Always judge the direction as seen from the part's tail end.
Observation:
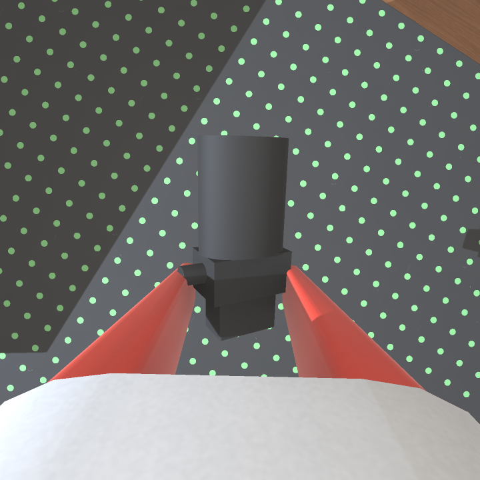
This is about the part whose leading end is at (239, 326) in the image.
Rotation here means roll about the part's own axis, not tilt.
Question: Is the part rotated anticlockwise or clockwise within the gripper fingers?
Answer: Anticlockwise
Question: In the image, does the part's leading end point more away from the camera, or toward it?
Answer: Away
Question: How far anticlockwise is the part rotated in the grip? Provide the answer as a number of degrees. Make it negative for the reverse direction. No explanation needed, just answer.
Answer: 28.7
